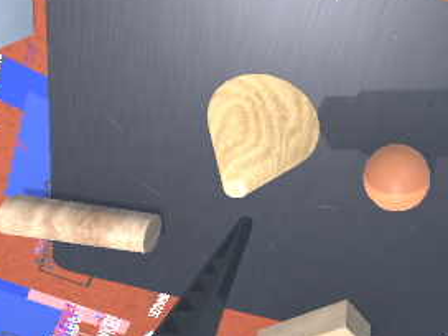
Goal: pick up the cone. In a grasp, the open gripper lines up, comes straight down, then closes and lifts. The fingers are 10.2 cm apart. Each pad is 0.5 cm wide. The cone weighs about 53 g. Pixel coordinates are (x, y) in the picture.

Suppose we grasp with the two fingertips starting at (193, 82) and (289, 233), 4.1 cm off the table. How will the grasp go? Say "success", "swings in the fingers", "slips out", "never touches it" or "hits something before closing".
success
